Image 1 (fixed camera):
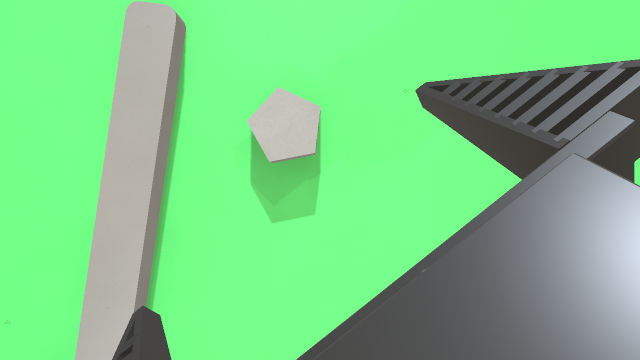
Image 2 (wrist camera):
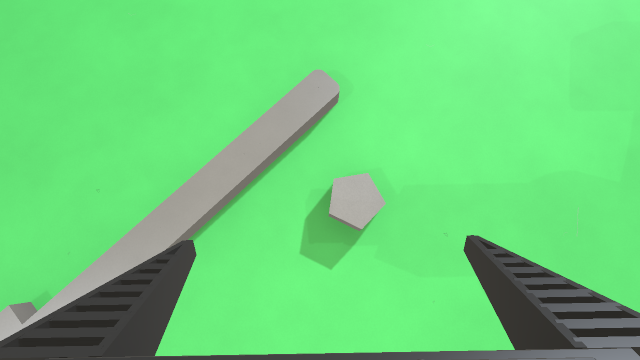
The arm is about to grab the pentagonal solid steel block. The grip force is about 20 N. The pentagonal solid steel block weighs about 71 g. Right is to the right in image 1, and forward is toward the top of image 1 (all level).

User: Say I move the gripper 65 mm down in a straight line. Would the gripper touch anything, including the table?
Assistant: Yes.
